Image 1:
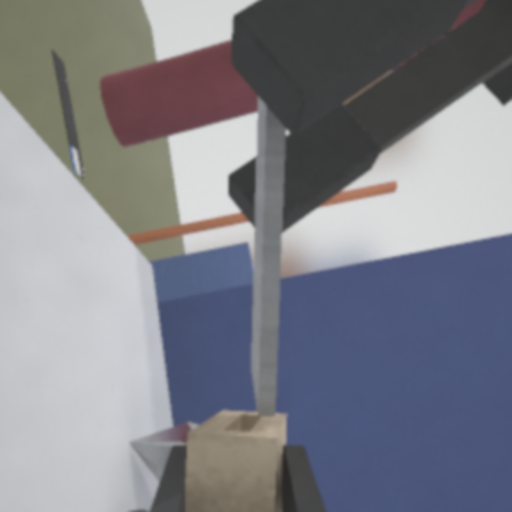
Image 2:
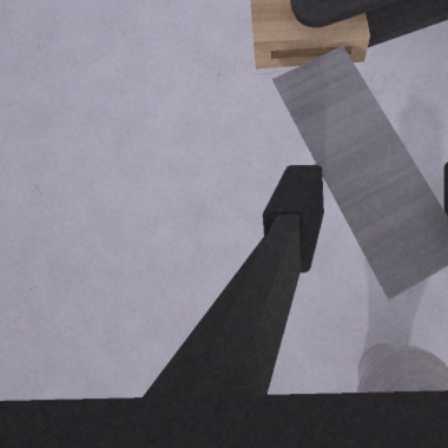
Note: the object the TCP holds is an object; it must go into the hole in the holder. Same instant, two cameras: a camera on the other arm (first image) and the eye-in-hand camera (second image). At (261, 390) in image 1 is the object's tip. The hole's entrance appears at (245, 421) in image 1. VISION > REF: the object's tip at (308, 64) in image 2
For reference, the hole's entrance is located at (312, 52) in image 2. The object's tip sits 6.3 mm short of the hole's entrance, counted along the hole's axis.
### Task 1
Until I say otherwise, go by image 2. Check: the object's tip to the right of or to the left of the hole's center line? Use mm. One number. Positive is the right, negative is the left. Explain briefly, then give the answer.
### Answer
Leading end at (308, 64), hole at (312, 52)
Gap along the axis ≈ 6.3 mm
Pushed straight in, it lands at (306, 47)
Its miss has a component of 4.9 px to the left
Scale that way ≈ 3.15 px/mm
Offset = 4.9 / 3.15 = 1.6 mm
So: -1.6
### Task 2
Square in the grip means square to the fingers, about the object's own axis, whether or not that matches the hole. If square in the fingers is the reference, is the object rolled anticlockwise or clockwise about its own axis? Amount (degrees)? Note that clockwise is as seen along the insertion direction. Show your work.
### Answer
Across its leading end, its midline runs from (272, 81) to (343, 48)
Square in the fingers, that would run from (272, 81) to (343, 47)
So it's rolled about 0°
So: 0°
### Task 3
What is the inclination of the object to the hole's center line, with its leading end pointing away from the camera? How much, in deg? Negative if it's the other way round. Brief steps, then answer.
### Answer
If it were straight, the object would be seen about 58° from end-on
It's seen about 60° from end-on
Its back end leans 60 - 58 = 2° further from the camera, so its leading end points nearer to the camera
So: -2
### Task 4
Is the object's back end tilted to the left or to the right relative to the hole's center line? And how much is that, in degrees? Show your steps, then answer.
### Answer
Leading end at (308, 64)
50 mm back along its center line: (387, 202)
If it were straight, that would be at (328, 220)
The difference has a component of 60.8 px to the right
At about 3.69 px/mm, that's 60.8 / 3.69 = 16.5 mm
Its back end leans asin(16.5 / 50) = 19° that way, so its leading end points to the left
So: 19° right
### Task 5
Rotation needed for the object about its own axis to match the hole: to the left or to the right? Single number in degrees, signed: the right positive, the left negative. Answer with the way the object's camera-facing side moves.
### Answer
10
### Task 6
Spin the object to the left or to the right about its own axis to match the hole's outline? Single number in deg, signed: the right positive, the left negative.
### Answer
10
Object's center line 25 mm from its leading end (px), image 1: (265, 270)
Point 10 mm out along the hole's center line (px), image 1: (247, 372)
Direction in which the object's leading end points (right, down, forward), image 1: [-0.02, 0.97, 0.26]
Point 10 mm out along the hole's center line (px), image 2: (315, 79)
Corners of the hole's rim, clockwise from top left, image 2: (270, 50), (352, 45), (351, 54), (271, 59)
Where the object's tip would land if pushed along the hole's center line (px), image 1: (260, 421)
